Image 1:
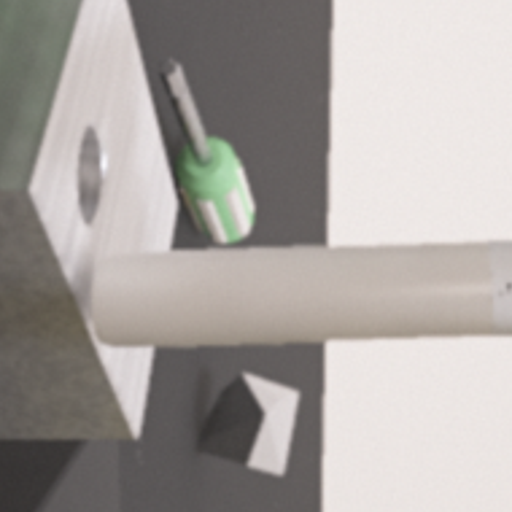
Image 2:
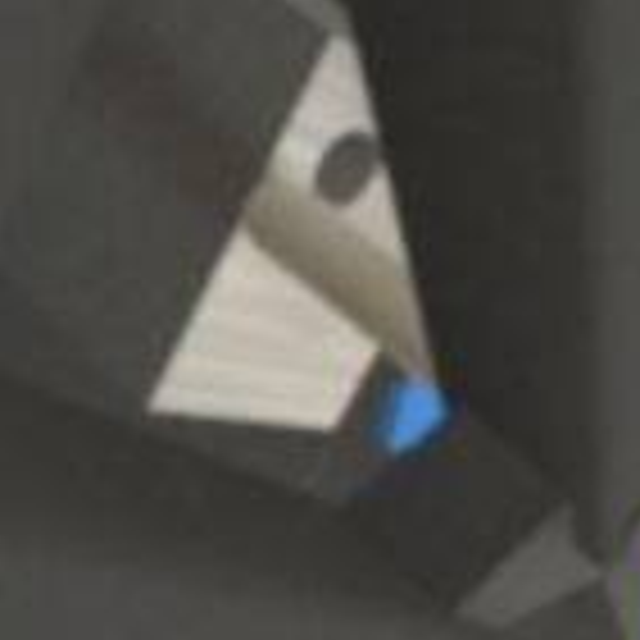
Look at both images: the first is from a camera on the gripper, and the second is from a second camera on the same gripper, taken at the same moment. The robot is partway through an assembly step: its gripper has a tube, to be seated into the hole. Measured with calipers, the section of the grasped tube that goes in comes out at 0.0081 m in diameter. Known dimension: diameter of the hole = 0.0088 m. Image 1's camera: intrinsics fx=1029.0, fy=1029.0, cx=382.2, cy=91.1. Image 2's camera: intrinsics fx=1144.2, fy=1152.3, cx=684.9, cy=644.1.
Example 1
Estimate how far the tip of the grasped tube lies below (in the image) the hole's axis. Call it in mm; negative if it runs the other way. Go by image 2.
8.4

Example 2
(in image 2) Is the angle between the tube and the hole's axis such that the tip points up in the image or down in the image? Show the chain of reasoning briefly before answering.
Tip at (272, 211)
10 mm back along its center line: (339, 264)
If it were straight, that would be at (337, 267)
The difference has a component of 3.5 px up in the image
At about 10.02 px/mm, that's 3.5 / 10.02 = 0.3 mm
Its tail end leans asin(0.3 / 10) = 2° that way, so its tip points down in the image
So: Down

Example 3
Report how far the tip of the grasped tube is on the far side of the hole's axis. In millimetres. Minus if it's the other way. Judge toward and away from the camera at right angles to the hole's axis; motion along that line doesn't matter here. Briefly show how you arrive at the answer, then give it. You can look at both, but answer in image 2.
Image 2: tip at (272, 211), hole at (348, 171)
Image 1: tip at (103, 300), hole at (93, 175)
Let g be the gap along the axis, d the offset away from image 2's camera, and s the offset downward in image 2
s ≈ 8.4 mm
In image 2 it looks -3.6 mm out along the axis: 0.78 g + 0.63 d - 0.02 s = -3.6
In image 1 it looks 10.8 mm across the axis (down is positive): -0.63 d + 0.78 s = 10.8
Solving: g = 1.0 mm, d = -6.7 mm
So: -6.7
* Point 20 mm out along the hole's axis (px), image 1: (320, 175)
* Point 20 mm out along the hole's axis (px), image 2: (477, 276)
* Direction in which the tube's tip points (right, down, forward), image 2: [-0.76, -0.61, 0.22]
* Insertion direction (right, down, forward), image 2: [-0.74, -0.64, 0.23]
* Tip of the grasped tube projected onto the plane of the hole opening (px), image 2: (264, 205)
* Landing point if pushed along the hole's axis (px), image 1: (90, 300)
